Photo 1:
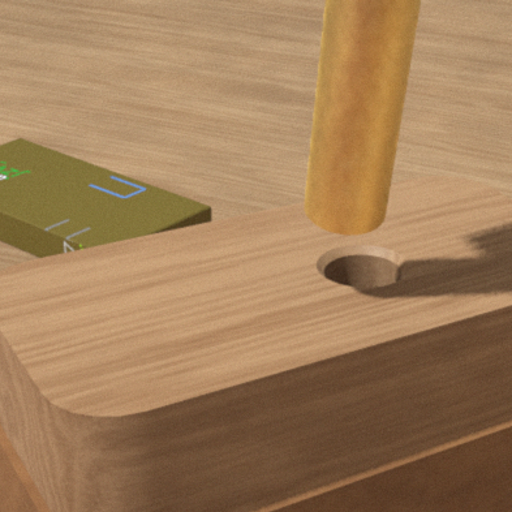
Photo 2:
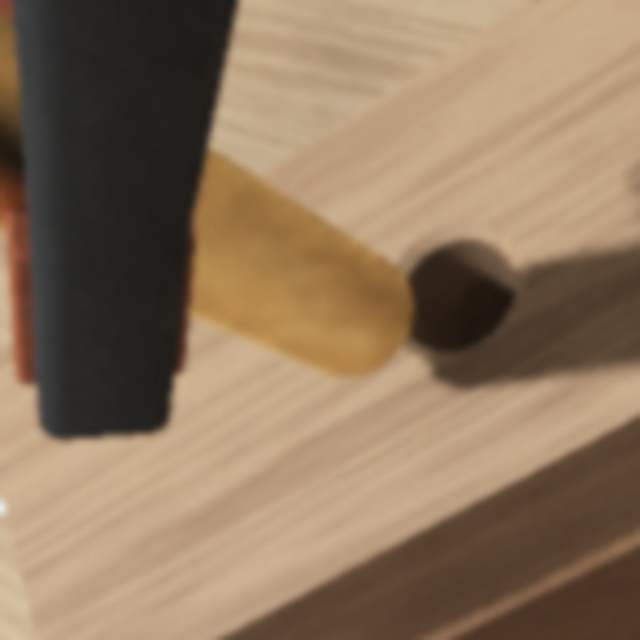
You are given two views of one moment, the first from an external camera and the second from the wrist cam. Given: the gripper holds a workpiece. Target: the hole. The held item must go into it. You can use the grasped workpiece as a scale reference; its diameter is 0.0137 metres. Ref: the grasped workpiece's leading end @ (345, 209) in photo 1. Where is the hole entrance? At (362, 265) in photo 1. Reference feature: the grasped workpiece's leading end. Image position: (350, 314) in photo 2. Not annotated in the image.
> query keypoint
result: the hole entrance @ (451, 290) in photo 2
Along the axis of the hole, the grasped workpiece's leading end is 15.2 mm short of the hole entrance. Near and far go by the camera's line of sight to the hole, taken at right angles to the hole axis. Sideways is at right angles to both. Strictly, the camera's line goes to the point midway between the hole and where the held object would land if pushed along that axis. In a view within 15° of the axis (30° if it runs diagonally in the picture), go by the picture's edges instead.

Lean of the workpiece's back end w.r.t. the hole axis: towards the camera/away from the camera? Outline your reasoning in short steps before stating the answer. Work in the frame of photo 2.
Lower end at (350, 314)
50 mm back along its center line: (110, 186)
If it were straight, that would be at (83, 66)
The difference has a component of 90.0 px towards the camera
At about 8.5 px/mm, that's 90.0 / 8.5 = 10.6 mm
Its back end leans asin(10.6 / 50) = 12° that way, so its lower end points away from the camera
Answer: towards

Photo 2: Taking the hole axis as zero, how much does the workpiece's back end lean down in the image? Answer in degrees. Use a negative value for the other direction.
6

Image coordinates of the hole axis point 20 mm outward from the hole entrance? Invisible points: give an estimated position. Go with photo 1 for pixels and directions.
(366, 161)

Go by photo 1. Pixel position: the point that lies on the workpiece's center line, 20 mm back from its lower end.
(358, 106)

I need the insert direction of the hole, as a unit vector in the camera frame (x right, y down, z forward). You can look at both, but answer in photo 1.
[-0.04, 0.87, 0.49]

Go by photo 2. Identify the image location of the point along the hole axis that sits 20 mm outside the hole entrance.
(375, 208)

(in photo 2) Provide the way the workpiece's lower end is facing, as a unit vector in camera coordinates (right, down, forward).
[0.51, 0.17, 0.84]

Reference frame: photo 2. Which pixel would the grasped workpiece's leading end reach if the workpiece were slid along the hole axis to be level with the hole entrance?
(410, 369)

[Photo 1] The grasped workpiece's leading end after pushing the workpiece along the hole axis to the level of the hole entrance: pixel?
(343, 290)

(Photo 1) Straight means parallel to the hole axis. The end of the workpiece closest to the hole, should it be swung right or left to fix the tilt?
It should be swung right.

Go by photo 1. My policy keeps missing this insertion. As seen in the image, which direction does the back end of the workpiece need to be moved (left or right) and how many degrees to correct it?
Left, 5 degrees
